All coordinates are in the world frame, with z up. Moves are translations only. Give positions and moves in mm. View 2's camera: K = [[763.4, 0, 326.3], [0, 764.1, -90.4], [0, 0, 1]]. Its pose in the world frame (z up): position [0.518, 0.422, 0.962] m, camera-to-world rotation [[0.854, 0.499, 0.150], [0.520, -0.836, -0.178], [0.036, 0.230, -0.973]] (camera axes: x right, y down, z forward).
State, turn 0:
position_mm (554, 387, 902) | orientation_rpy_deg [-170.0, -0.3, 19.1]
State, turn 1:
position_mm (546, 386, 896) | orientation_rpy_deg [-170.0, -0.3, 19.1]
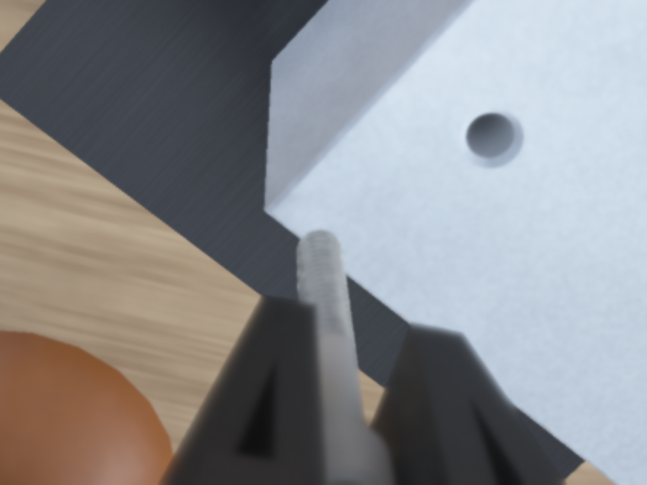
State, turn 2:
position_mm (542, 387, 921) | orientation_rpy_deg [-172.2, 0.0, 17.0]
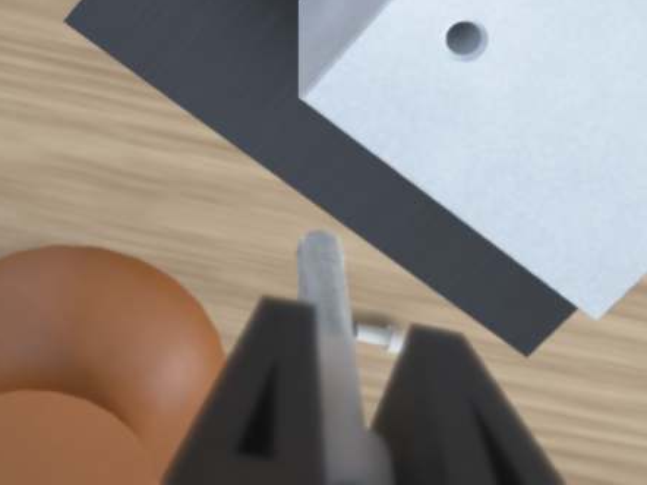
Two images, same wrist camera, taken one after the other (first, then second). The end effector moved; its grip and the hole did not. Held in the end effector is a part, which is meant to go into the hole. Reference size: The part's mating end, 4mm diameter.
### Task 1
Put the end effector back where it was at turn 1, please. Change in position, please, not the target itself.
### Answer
(4, -1, -25)

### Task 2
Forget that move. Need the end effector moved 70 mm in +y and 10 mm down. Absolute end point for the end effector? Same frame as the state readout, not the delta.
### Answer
(542, 457, 911)
